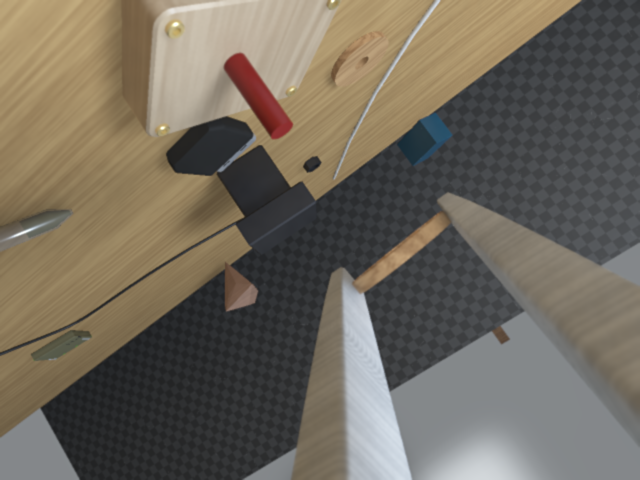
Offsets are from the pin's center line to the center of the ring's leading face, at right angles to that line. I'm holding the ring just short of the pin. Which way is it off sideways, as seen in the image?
Right.
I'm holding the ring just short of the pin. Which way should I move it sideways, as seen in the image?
Left.
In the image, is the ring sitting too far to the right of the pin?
Yes
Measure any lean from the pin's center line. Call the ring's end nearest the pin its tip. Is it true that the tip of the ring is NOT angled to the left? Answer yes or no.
no
